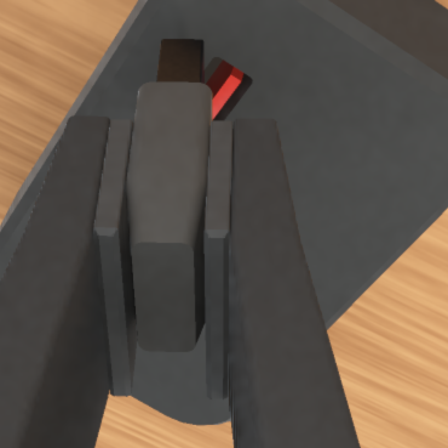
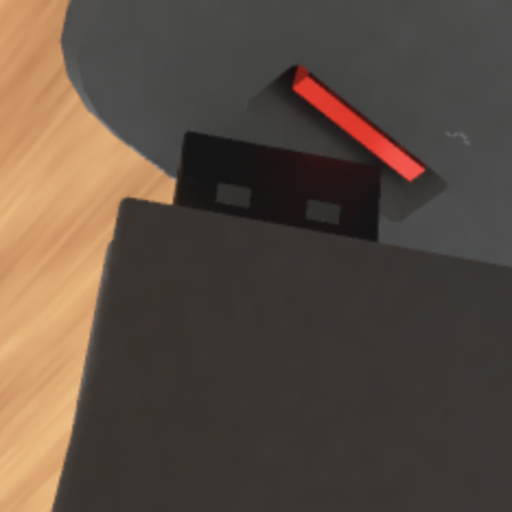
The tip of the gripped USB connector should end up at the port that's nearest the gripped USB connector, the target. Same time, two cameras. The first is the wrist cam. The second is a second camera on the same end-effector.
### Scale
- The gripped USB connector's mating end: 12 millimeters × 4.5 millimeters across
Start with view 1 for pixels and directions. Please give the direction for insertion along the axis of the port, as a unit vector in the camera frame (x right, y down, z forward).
[0.19, -0.63, 0.75]
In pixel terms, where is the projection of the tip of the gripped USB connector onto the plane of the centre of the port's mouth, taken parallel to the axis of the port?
(187, 77)
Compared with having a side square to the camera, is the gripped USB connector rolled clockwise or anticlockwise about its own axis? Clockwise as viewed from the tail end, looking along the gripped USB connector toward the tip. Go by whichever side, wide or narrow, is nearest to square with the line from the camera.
anticlockwise
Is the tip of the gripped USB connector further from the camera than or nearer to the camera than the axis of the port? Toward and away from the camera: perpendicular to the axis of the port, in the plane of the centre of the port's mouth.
nearer
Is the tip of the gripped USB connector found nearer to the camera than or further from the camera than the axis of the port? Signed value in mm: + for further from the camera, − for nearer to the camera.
-2.9
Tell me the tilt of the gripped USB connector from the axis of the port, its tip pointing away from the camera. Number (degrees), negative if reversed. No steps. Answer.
-2
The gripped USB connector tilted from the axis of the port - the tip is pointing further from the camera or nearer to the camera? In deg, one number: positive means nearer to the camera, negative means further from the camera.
2
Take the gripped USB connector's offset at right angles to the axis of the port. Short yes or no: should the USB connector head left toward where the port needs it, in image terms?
No
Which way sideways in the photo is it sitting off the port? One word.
left
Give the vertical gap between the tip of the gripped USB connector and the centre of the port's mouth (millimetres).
1.8 mm
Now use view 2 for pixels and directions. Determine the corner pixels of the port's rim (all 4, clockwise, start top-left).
(241, 106), (296, 61), (451, 185), (395, 225)
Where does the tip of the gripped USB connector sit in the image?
(277, 176)
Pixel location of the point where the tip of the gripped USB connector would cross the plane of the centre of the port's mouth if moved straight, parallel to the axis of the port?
(282, 156)
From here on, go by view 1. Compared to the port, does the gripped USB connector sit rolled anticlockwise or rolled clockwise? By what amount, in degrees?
anticlockwise, 31°
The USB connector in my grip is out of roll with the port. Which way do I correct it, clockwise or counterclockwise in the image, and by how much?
Clockwise, by 31°.
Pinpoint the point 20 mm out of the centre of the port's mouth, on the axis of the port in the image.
(169, 213)
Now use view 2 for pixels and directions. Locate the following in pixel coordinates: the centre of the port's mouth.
(347, 146)
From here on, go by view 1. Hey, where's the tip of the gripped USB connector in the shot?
(183, 85)
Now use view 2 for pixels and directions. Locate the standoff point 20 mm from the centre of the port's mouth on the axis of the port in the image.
(292, 392)
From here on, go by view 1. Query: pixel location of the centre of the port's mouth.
(205, 108)
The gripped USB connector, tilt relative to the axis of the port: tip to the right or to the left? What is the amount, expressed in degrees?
left, 9°
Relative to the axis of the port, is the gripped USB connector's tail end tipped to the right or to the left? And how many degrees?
right, 9°
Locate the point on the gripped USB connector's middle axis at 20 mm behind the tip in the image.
(173, 206)
